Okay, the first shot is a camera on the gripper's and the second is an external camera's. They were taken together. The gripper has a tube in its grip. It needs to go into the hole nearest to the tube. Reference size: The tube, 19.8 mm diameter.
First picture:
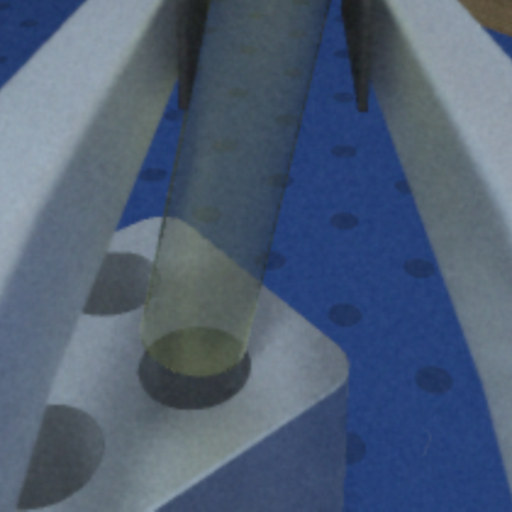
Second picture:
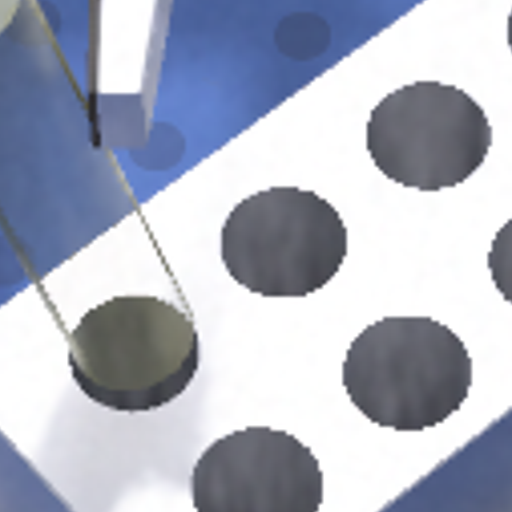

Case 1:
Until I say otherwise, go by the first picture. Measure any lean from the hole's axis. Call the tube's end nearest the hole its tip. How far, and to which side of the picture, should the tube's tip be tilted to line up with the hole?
11° to the right
